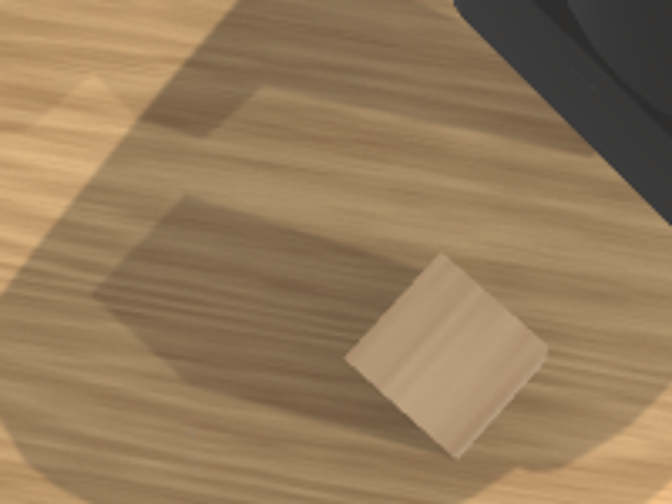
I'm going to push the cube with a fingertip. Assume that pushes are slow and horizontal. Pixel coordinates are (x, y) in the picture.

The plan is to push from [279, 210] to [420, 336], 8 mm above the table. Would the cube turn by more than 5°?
No.
